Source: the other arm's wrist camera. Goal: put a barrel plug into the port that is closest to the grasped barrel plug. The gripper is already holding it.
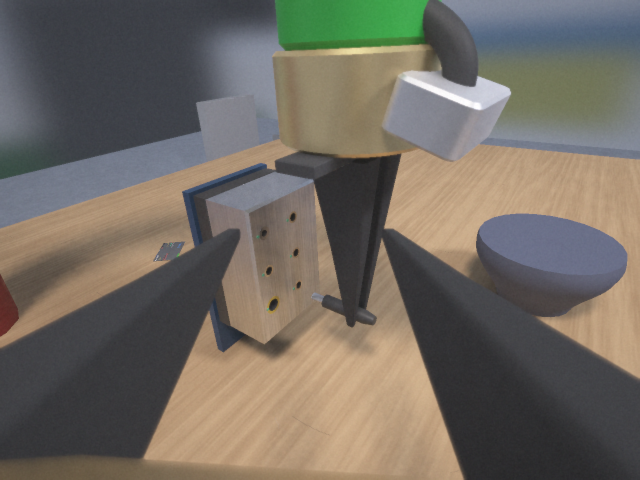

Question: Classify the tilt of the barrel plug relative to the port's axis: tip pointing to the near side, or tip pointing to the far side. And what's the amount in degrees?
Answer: 0°

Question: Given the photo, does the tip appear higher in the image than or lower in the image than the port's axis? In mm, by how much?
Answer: 3.3 mm lower
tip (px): [313, 295]
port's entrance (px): [298, 284]
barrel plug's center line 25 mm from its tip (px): [342, 307]
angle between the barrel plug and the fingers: 90°
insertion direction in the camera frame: [-0.81, -0.23, 0.54]
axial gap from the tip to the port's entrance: 12.2 mm
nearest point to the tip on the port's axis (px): [311, 290]
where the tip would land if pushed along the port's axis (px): [300, 290]
